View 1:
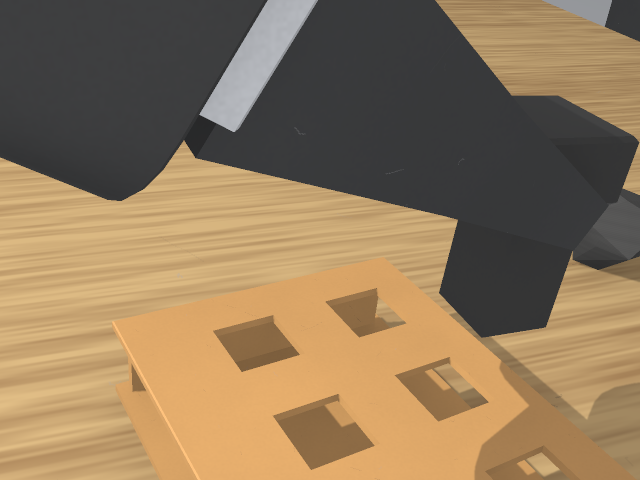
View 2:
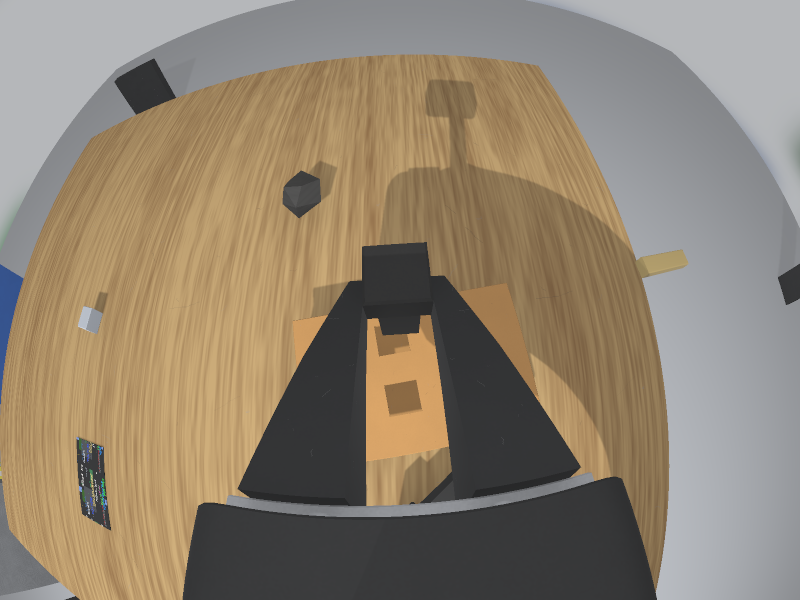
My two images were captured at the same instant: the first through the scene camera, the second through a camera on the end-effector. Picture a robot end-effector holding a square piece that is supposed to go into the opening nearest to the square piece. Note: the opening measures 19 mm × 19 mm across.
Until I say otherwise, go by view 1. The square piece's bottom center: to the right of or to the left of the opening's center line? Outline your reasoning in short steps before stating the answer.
Bottom at (490, 311), opening at (444, 387)
Gap along the axis ≈ 27.4 mm
Pushed straight in, it lands at (468, 397)
Its miss has a component of 25.9 px to the right
Scale that way ≈ 3.92 px/mm
Offset = 25.9 / 3.92 = 6.6 mm
Answer: right
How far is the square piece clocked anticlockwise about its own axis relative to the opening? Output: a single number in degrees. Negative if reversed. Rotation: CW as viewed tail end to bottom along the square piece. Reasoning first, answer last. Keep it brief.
Across its bottom, its midline runs from (460, 316) to (519, 307)
Matched to the opening, that would run from (463, 318) to (516, 305)
So it's rolled about 7° clockwise
Answer: -7
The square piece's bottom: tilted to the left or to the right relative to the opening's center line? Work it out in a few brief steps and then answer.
Bottom at (490, 311)
50 mm back along its center line: (550, 115)
If it were straight, that would be at (541, 117)
The difference has a component of 8.9 px to the right
At about 4.95 px/mm, that's 8.9 / 4.95 = 1.8 mm
Its tail end leans asin(1.8 / 50) = 2° that way, so its bottom points to the left
Answer: left
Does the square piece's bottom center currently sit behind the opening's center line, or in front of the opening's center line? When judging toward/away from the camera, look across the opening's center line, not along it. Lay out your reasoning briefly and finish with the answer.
View 1: bottom at (490, 311), opening at (444, 387)
View 2: bottom at (399, 317), opening at (392, 338)
Let g be the gap along the axis, d the offset away from view 1's camera, and s the offset to the right in view 1
s ≈ 6.6 mm
In view 1 it looks 20.2 mm out along the axis: 0.77 g + 0.64 d - 0.01 s = 20.2
In view 2 it looks 5.8 mm across the axis (right is positive): -0.68 d + 0.74 s = 5.8
Solving: g = 27.4 mm, d = -1.3 mm
Answer: in front
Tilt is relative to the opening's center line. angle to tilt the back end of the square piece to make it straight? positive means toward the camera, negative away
+2°
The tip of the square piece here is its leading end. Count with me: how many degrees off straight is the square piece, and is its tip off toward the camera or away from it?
2 degrees, toward the camera.
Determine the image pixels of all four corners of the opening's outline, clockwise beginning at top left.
(394, 375), (449, 356), (495, 399), (438, 421)
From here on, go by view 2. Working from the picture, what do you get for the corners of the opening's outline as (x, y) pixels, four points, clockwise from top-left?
(374, 326), (404, 320), (410, 350), (379, 356)
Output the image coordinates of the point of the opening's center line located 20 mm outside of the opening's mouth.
(390, 329)
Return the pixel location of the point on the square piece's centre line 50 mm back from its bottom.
(396, 271)
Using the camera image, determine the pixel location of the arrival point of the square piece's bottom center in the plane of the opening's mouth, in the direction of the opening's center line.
(400, 331)
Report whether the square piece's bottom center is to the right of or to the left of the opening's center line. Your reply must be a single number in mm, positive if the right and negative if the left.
5.1
